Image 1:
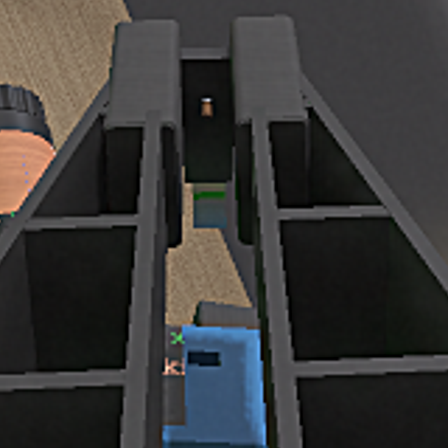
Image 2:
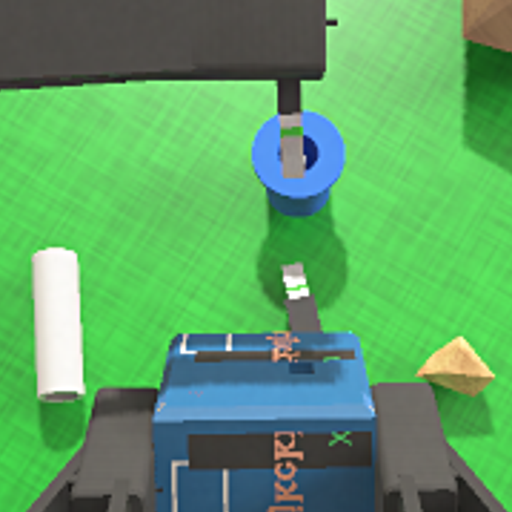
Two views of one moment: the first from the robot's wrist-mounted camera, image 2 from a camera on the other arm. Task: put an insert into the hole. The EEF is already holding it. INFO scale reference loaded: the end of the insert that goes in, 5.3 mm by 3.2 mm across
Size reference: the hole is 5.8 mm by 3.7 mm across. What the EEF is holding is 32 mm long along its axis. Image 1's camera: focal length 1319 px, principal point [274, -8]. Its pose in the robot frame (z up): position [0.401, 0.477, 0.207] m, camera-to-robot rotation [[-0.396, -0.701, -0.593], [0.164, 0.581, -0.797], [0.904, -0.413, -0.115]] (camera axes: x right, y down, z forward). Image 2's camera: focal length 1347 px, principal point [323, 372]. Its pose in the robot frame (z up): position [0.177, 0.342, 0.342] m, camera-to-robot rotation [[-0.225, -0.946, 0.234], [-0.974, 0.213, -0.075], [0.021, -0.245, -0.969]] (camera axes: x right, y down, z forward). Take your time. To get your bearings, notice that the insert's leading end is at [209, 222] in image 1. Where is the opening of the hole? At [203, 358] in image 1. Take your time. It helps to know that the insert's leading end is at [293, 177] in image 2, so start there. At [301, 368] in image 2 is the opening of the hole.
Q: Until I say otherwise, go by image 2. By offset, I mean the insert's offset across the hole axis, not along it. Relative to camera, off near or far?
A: Far

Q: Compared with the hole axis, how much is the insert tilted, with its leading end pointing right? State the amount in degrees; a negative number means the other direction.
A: 2.6

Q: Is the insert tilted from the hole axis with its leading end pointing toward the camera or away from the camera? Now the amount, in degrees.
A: toward, 8.2°

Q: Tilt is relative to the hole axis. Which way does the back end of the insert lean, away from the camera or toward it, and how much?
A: Away from the camera, 8.2 degrees.

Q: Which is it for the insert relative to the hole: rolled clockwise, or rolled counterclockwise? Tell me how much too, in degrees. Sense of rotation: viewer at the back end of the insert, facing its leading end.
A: clockwise, 1.8°

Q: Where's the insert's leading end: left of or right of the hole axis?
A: left
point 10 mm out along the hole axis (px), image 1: [210, 311]
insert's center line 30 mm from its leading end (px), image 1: [205, 63]
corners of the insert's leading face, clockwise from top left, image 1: [193, 217], [225, 216], [226, 228], [193, 229]
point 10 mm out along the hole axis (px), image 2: [301, 304]
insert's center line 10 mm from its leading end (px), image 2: [290, 107]
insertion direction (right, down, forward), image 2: [0.00, 0.95, 0.32]
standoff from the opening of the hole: 28.5 mm
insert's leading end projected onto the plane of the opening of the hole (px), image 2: [295, 362]
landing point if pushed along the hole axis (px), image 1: [189, 361]
